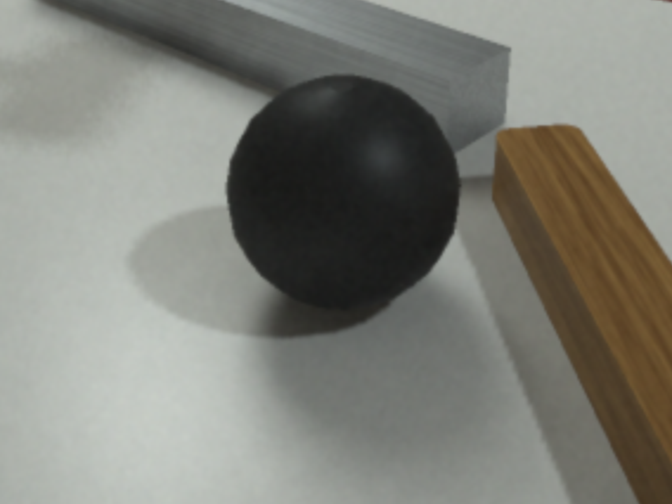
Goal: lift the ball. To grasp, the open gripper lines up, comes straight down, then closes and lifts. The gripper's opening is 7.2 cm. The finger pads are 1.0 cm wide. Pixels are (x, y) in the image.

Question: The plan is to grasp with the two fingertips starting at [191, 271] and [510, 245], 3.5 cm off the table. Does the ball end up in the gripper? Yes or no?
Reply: No
